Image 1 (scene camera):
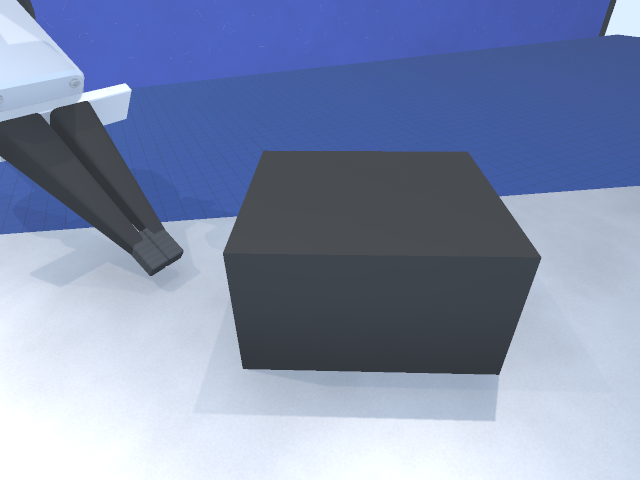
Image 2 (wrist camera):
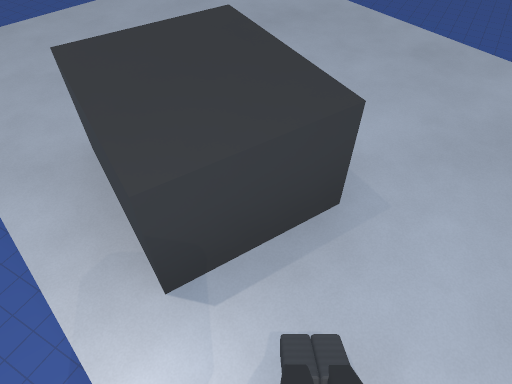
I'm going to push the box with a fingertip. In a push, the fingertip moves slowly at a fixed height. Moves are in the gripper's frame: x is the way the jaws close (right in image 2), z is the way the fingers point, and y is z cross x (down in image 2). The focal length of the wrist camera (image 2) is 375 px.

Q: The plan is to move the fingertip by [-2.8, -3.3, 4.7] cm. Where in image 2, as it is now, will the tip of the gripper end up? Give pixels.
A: [227, 200]

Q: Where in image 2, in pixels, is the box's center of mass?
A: [201, 129]

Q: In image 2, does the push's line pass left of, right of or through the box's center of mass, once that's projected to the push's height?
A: Through it

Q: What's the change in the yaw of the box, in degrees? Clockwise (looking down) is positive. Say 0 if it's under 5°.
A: 0

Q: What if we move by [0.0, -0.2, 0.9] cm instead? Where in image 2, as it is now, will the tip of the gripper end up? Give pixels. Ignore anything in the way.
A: [306, 322]
